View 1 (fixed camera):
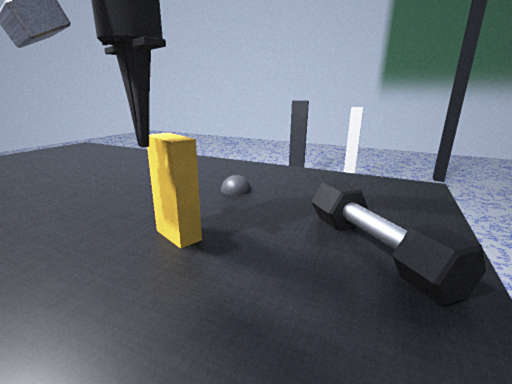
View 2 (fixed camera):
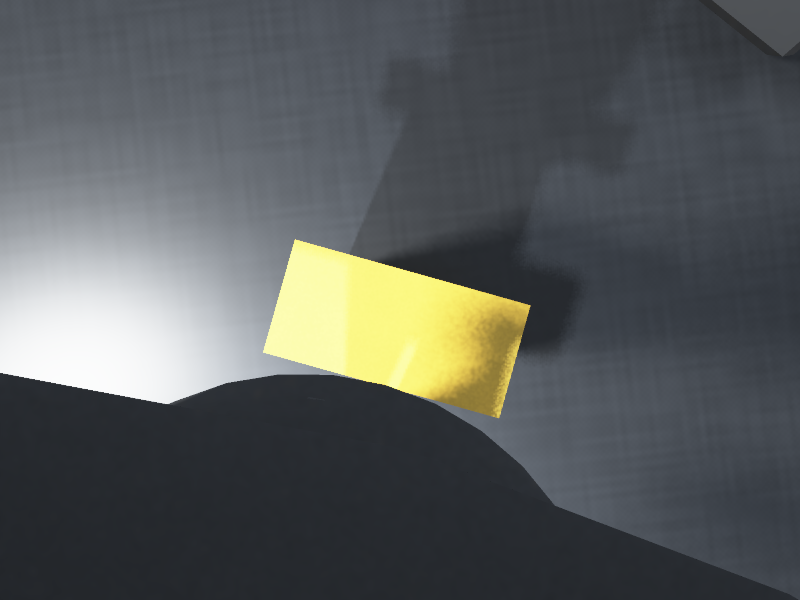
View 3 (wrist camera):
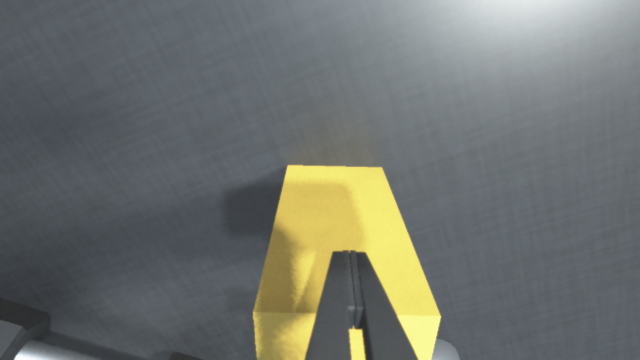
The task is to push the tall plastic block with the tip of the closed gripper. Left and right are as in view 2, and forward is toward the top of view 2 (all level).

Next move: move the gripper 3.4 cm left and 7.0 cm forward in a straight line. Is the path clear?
No.
